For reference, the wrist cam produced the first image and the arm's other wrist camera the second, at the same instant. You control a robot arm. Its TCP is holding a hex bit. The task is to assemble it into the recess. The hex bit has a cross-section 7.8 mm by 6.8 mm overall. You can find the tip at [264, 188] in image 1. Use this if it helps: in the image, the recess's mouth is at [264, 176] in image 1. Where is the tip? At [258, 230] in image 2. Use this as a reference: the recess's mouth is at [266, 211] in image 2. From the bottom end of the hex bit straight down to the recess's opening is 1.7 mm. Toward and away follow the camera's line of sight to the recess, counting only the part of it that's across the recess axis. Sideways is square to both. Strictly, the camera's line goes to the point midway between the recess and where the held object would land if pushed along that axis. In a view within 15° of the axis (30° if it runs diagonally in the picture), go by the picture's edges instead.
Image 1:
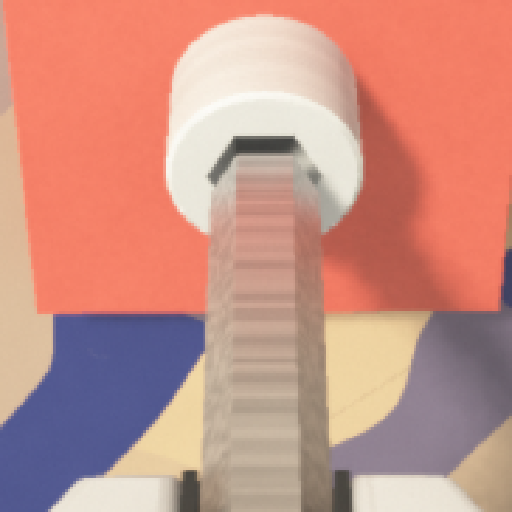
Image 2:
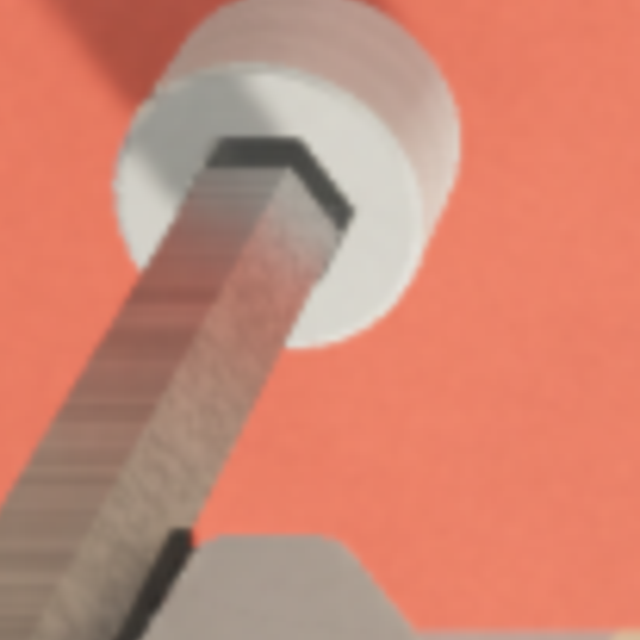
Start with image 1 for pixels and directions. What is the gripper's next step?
It's lined up and straight, so guide it straight in.
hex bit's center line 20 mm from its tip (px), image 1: [265, 382]
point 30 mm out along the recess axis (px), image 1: [266, 483]
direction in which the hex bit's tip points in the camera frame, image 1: [0.01, -0.60, 0.80]
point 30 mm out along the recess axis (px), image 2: [98, 512]
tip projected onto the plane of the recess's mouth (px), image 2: [266, 215]
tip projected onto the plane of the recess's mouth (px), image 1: [264, 173]
